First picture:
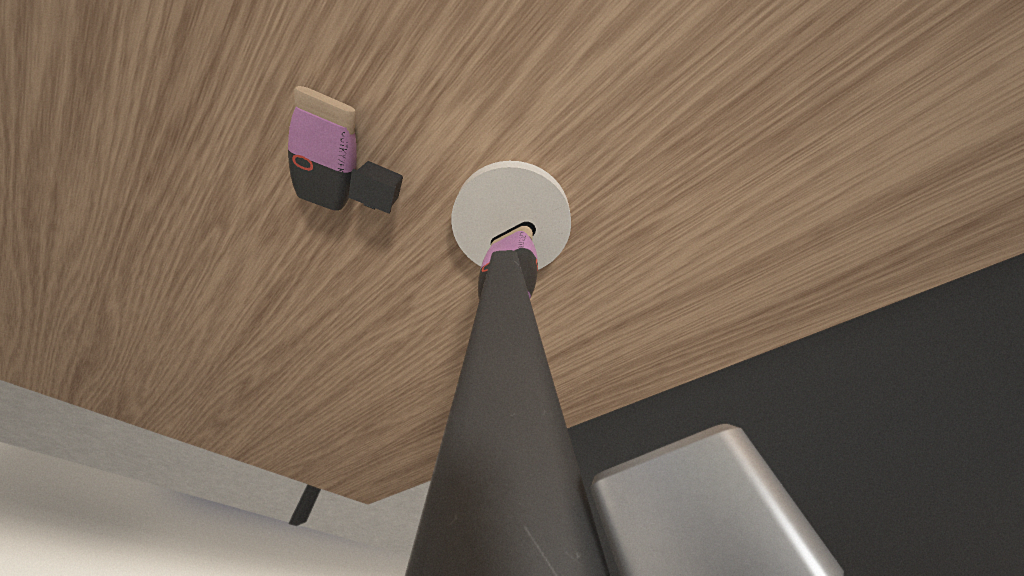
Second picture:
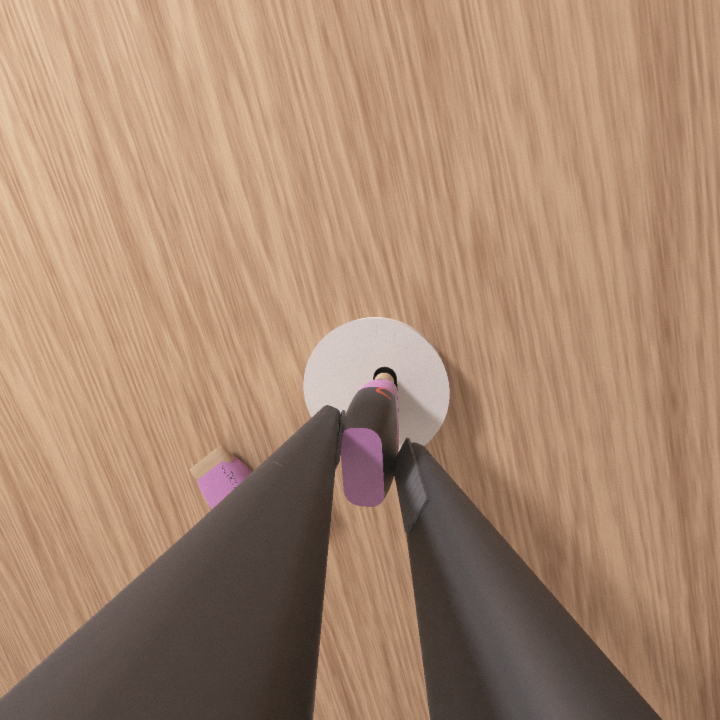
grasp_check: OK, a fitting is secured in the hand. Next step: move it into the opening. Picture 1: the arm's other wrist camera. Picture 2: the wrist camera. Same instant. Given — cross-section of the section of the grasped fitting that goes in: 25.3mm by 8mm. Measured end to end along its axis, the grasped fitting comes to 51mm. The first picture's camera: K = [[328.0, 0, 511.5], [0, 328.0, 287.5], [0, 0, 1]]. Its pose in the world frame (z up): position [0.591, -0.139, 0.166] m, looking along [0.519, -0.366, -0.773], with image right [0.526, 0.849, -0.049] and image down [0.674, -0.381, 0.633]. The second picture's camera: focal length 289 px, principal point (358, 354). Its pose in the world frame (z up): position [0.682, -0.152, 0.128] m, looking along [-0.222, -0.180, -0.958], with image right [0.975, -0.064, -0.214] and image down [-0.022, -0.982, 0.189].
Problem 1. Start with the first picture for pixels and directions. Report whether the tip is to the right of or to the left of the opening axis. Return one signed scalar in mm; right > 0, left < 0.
-0.8
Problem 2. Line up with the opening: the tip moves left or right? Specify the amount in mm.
Right, 0.8 mm
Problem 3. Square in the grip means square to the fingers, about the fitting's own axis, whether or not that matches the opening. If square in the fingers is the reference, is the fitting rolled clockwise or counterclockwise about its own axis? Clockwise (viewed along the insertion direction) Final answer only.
Counterclockwise
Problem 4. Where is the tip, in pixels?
(511, 238)
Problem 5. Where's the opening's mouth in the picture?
(512, 237)
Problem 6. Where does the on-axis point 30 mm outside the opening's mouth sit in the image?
(509, 269)
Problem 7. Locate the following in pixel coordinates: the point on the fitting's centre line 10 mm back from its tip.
(510, 248)
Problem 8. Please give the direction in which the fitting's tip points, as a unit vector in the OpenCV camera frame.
[0.05, -0.64, 0.77]
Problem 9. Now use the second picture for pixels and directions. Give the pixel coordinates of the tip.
(385, 400)
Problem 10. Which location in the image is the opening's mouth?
(385, 397)
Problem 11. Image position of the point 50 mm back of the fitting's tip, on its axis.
(362, 466)
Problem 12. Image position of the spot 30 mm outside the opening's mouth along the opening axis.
(374, 427)
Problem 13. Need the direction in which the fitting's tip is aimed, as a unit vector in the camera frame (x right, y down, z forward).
[0.21, -0.19, 0.96]
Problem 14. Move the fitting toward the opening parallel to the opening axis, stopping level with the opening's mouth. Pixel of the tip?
(385, 399)
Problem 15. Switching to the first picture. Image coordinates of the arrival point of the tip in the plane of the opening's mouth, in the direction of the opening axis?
(511, 237)
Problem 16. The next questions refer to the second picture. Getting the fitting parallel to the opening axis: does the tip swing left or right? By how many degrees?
0 degrees
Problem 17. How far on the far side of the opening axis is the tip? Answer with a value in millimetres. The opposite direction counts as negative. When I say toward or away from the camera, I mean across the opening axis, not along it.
0.9
